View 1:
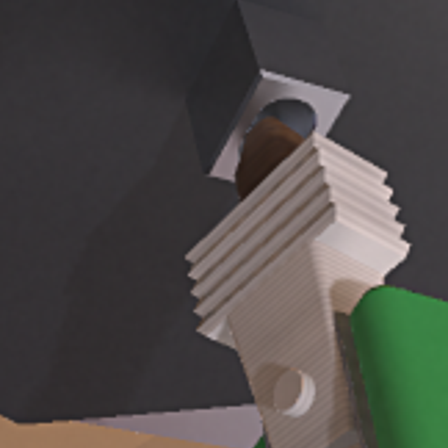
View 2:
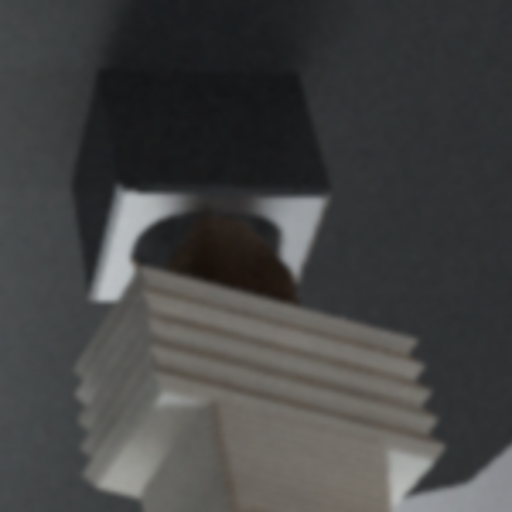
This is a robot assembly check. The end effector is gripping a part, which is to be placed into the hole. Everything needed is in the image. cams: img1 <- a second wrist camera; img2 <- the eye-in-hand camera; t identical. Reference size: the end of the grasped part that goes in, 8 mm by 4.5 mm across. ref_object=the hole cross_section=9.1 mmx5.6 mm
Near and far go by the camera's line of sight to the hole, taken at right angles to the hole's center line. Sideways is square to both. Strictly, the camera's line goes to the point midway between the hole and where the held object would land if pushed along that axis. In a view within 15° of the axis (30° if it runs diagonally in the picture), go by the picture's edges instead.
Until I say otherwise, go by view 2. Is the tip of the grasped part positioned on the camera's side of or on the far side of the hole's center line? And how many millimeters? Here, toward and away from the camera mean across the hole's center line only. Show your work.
View 2: tip at [221, 232], hole at [207, 251]
View 1: tip at [263, 131], hole at [277, 138]
Let g be the gap along the axis, d the offset away from view 2's camera, and s the offset to the right in view 2
s ≈ 1.1 mm
In view 2 it looks -0.9 mm out along the axis: 0.68 g + 0.74 d = -0.9
In view 1 it looks -1.1 mm across the axis (right is positive): 0.96 d + 0.28 s = -1.1
Solving: g = 0.3 mm, d = -1.5 mm
Answer: 1.5 mm to the camera's side
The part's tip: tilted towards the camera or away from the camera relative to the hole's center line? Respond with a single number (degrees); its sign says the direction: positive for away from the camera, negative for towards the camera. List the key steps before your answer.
If it were straight, the part would be seen about 42° from end-on
It's seen about 41° from end-on
Its rear end leans 42 - 41 = 1° towards the camera, so its tip points away from the camera
Answer: 1
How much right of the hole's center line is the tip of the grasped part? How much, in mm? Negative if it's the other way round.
1.1
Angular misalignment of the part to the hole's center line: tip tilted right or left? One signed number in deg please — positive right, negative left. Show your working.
Tip at [221, 232]
20 mm back along its center line: [262, 470]
If it were straight, that would be at [276, 470]
The difference has a component of 13.7 px left
At about 19.06 px/mm, that's 13.7 / 19.06 = 0.7 mm
Its rear end leans asin(0.7 / 20) = 2° that way, so its tip points right
Answer: 2
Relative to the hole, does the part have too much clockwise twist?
Yes.
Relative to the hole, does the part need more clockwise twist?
No.
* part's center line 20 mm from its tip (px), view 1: [303, 294]
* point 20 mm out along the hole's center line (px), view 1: [323, 293]
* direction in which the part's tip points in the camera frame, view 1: [0.00, -0.80, 0.60]
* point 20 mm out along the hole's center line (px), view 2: [259, 488]
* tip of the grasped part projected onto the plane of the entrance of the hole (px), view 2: [221, 229]
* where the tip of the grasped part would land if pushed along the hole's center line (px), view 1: [262, 130]
